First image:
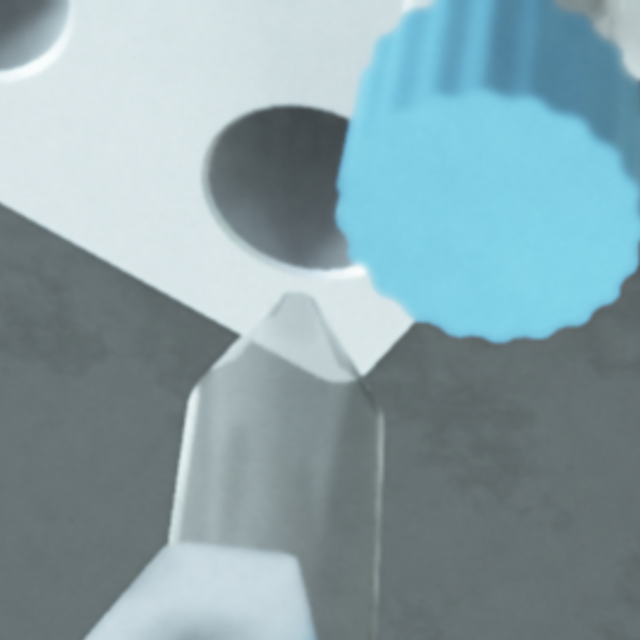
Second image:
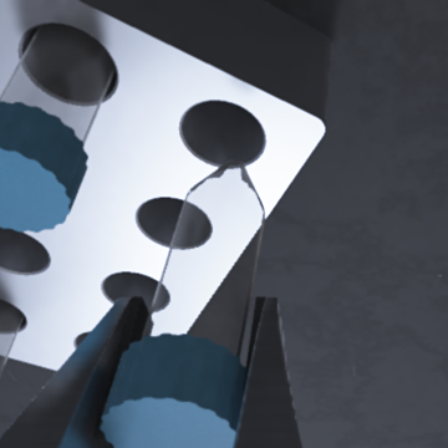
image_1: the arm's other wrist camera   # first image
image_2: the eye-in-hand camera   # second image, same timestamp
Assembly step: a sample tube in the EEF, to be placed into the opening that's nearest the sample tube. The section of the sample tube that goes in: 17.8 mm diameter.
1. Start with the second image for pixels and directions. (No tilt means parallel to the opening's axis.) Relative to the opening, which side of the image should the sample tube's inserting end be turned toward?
Left
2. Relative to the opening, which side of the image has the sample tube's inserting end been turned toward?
Right
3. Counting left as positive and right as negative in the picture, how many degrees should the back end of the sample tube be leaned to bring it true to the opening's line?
-1.5°
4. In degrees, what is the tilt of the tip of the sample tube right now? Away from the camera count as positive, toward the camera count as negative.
+4.3°
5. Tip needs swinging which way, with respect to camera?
Toward the camera.
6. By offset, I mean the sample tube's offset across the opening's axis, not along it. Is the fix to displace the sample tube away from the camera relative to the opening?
Yes
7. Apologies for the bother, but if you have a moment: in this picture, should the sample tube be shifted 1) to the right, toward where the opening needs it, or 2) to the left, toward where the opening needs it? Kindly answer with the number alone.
2
